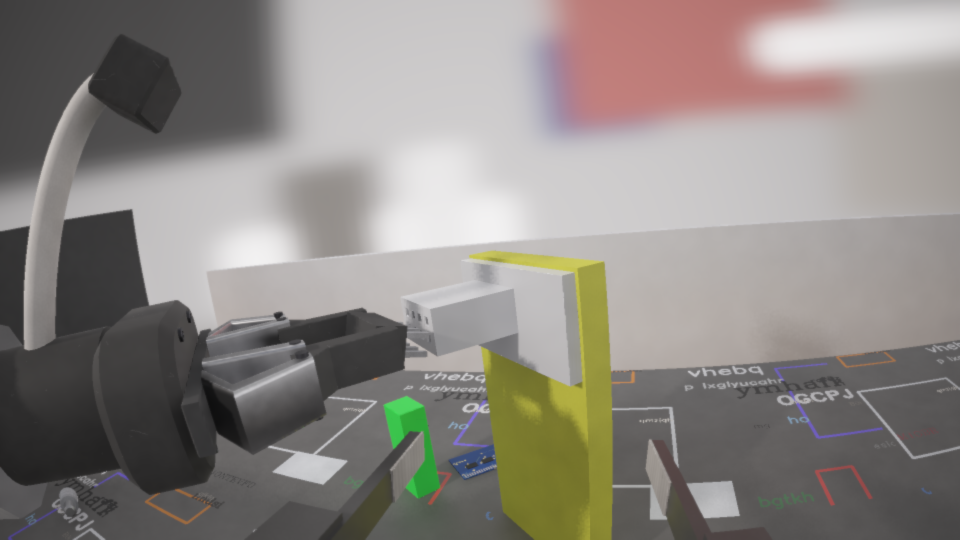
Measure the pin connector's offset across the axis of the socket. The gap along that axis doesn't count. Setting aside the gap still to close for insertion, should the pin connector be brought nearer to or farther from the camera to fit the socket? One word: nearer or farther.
farther
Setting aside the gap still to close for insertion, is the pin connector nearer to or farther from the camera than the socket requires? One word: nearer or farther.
nearer
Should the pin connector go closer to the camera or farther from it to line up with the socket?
Farther
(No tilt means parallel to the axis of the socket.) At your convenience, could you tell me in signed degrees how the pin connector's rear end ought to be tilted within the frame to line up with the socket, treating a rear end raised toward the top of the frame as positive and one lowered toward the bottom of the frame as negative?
-13°
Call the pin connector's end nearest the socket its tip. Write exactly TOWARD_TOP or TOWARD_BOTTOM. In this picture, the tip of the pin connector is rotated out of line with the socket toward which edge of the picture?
TOWARD_BOTTOM
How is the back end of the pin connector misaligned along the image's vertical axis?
Tilted up
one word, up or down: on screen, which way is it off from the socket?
down
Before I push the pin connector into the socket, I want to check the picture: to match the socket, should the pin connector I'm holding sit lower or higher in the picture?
higher
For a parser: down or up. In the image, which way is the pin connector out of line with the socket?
down
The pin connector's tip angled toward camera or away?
away
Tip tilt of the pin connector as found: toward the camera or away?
As found, the tip is tilted 11° away from the camera.
